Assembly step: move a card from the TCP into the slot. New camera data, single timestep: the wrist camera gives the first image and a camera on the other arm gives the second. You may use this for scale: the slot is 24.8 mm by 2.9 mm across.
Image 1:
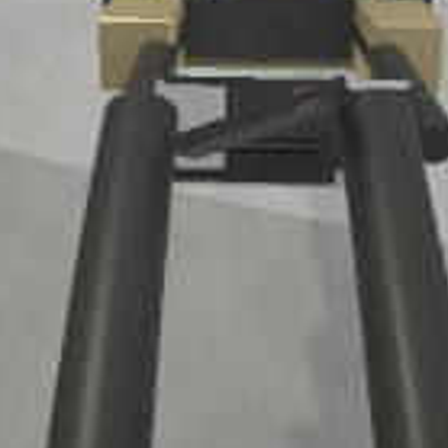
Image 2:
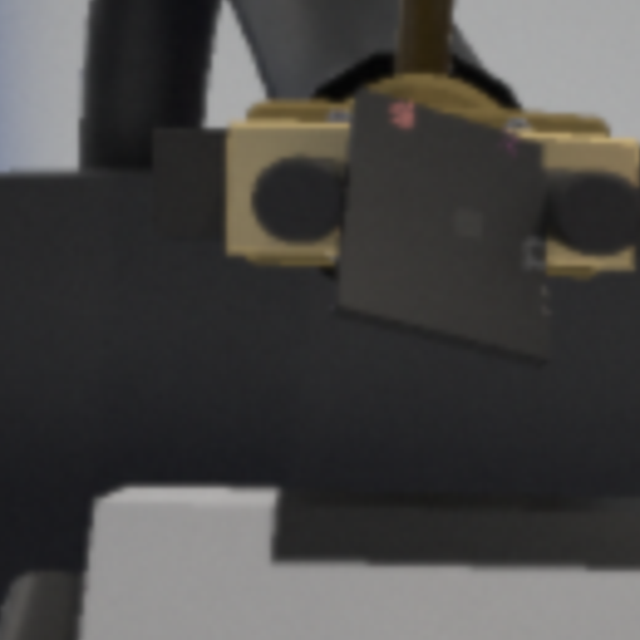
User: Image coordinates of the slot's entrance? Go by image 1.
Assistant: [263, 146]
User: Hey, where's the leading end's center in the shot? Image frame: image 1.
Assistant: [262, 130]
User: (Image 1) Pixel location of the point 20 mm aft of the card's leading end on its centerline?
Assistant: [259, 121]
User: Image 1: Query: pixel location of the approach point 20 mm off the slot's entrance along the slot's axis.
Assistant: [263, 132]
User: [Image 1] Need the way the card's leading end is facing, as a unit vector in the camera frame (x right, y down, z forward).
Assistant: [0.02, 0.17, 0.99]
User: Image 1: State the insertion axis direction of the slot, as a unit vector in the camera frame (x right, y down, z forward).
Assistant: [-0.01, 0.25, 0.97]
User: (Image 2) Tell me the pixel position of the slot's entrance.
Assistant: [435, 537]
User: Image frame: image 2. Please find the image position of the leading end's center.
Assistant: [441, 339]
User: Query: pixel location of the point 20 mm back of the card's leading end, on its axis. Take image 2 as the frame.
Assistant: [447, 194]
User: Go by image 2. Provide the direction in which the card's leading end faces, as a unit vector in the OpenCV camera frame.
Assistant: [-0.06, 0.91, -0.41]
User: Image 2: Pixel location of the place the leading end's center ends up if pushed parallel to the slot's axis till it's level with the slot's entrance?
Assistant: [438, 537]
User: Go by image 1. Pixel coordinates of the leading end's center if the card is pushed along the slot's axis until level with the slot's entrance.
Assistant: [261, 146]
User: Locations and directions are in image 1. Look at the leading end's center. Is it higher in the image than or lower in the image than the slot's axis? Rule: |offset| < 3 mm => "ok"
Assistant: ok
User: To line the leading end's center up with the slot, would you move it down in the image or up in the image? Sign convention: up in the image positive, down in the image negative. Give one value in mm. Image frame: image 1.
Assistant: -0.1
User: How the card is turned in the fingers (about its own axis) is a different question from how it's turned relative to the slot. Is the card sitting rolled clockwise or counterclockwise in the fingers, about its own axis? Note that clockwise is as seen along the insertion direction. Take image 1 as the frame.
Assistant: Counterclockwise
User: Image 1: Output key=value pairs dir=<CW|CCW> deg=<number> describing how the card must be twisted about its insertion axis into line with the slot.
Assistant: dir=CW deg=21
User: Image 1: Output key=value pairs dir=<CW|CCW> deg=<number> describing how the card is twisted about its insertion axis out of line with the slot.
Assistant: dir=CCW deg=21
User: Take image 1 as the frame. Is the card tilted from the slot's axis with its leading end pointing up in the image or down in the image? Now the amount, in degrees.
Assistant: 5 degrees up
